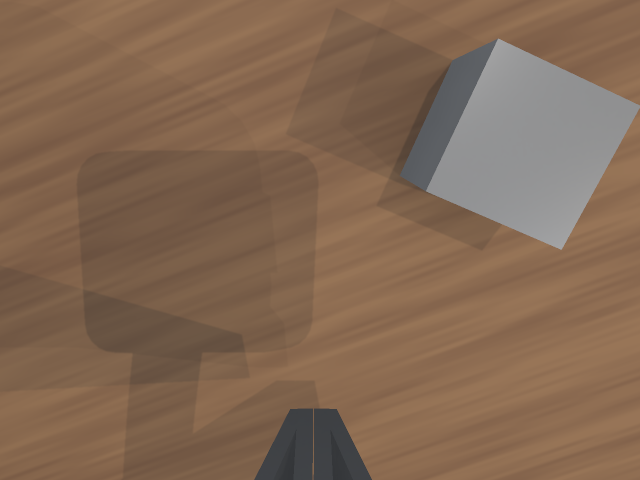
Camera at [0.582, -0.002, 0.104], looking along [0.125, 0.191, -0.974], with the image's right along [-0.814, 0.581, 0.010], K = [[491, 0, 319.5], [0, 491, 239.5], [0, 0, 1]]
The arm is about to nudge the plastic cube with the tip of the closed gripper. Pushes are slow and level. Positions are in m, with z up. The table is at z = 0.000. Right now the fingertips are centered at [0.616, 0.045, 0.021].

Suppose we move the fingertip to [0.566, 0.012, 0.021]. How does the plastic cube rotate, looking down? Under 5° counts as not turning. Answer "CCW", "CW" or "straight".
CW

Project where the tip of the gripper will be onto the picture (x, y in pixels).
[441, 137]

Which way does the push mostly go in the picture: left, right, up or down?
up

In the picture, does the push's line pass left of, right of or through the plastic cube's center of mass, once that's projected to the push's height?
Left of it
